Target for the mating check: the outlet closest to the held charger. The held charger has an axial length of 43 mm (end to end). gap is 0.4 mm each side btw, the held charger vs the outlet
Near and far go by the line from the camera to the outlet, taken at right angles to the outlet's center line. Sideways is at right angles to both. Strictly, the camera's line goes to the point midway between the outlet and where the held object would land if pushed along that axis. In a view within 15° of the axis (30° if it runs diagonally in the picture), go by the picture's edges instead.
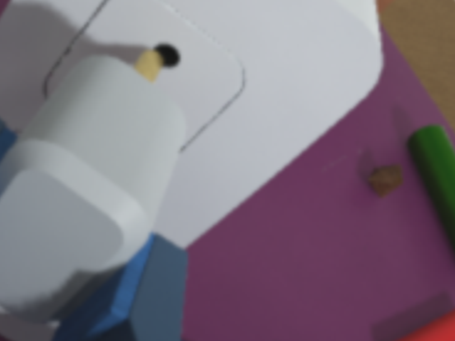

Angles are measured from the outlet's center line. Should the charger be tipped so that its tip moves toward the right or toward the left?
Its tip should move toward the left.
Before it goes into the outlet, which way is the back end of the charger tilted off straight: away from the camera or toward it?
The back end is tilted 4° toward the camera.
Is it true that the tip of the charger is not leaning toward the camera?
Yes
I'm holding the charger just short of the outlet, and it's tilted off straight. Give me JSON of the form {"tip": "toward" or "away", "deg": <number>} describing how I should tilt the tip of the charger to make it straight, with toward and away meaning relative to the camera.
{"tip": "toward", "deg": 4}
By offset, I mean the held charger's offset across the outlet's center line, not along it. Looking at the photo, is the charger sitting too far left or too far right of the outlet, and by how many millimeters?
Too far left, 1.7 mm
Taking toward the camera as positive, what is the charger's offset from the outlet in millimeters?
-1.1 mm
